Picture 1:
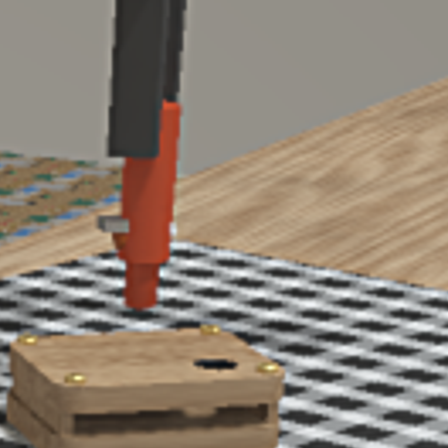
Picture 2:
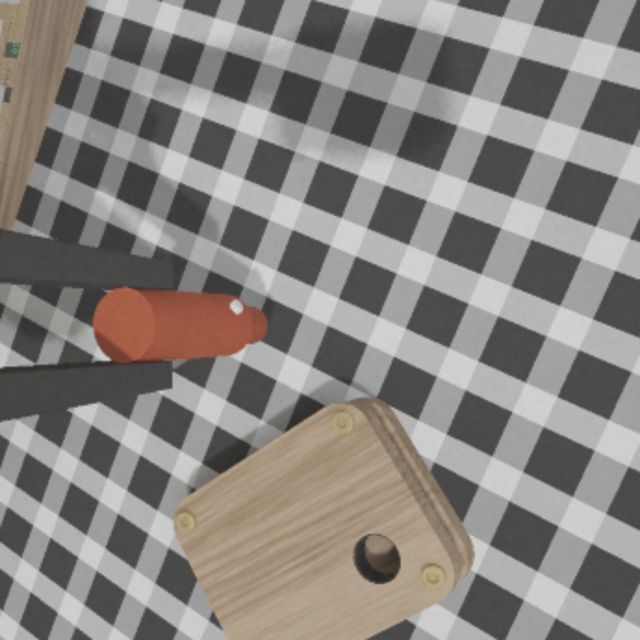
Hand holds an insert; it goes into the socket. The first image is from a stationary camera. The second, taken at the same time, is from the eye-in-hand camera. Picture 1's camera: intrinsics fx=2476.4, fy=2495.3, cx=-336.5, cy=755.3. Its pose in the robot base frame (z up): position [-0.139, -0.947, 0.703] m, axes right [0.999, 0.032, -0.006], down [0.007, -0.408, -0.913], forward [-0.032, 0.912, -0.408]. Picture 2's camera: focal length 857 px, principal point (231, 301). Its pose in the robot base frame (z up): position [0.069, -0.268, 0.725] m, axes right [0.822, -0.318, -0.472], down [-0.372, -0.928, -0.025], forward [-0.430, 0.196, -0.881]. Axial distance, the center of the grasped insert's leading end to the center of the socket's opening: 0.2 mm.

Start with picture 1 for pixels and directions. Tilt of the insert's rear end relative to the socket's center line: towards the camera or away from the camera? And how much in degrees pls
0°
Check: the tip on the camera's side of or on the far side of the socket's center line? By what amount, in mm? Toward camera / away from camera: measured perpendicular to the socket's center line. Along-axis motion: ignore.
Far side, 60.9 mm
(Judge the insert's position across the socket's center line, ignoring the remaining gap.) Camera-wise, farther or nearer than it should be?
Farther
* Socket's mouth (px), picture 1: (215, 364)
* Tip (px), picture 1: (139, 305)
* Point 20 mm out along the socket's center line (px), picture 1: (222, 289)
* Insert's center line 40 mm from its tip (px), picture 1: (149, 165)
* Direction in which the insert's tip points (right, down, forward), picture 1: [0.01, 0.91, 0.41]
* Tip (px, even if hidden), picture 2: (251, 325)
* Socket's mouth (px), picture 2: (376, 558)
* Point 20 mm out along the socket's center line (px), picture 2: (346, 580)
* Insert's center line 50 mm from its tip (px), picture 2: (141, 325)
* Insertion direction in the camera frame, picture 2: [0.47, 0.02, 0.88]
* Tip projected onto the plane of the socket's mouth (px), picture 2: (251, 325)
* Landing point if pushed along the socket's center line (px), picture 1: (139, 305)
